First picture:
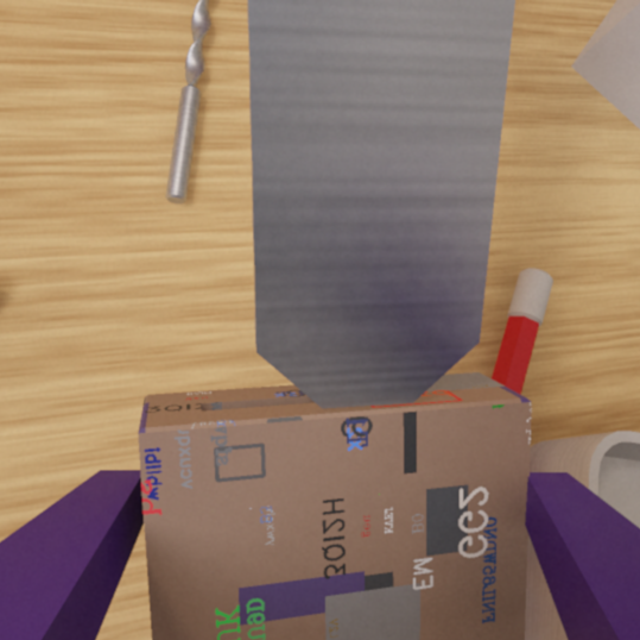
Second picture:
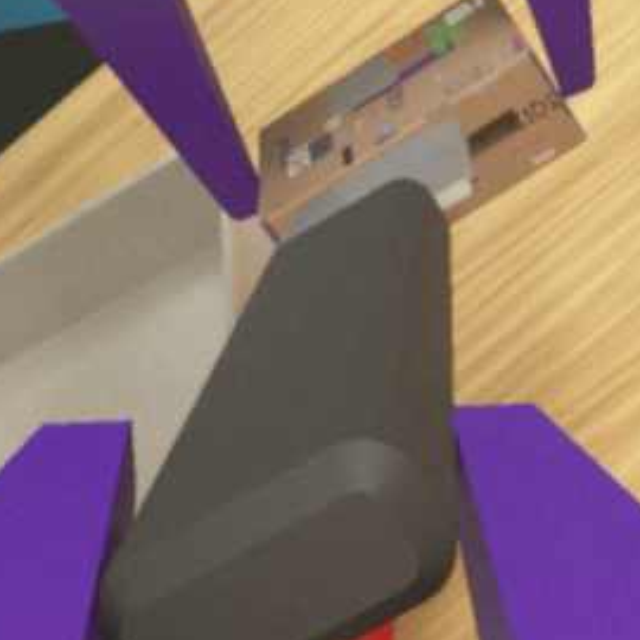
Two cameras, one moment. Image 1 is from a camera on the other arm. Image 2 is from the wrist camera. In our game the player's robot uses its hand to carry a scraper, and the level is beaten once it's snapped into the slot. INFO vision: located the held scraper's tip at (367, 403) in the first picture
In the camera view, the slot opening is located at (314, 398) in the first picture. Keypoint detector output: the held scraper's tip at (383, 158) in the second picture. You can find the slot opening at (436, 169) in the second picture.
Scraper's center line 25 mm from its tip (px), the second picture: (375, 188)

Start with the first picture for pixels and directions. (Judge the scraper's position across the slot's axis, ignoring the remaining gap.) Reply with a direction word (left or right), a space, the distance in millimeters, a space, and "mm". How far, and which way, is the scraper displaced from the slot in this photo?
right 6.6 mm

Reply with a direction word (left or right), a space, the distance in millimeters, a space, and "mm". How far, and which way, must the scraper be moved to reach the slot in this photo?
left 6.6 mm

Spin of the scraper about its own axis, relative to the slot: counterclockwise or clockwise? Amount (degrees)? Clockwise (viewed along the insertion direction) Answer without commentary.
2° clockwise

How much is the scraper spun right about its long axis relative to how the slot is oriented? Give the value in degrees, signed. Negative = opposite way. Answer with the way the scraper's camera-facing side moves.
-2
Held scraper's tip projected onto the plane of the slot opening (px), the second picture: (383, 157)
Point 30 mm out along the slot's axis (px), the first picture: (309, 160)

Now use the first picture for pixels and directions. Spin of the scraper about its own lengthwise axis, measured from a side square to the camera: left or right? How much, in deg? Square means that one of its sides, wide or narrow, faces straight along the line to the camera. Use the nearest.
12° right
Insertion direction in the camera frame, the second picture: [-0.08, -0.35, 0.93]

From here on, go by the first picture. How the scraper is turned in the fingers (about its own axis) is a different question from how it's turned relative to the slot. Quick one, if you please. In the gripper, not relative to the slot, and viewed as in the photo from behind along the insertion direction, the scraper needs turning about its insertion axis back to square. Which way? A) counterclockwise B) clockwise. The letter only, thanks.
B

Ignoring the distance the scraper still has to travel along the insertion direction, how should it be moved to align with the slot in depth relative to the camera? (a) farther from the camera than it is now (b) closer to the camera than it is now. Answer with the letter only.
a

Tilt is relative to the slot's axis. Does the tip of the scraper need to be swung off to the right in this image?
Yes.

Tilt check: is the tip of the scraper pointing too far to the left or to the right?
left

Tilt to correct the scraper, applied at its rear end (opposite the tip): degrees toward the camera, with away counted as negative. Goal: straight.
-13°

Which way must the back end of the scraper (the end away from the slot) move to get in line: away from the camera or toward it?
Away from the camera
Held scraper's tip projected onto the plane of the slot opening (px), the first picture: (367, 407)
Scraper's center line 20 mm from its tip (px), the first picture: (374, 246)
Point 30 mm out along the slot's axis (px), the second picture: (462, 251)
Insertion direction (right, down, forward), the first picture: [0.01, 0.98, 0.17]
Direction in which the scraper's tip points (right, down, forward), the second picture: [0.04, -0.16, 0.99]
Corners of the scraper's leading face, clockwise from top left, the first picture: (320, 405), (411, 399), (413, 402), (322, 408)
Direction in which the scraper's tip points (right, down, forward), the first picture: [-0.04, 0.92, 0.39]
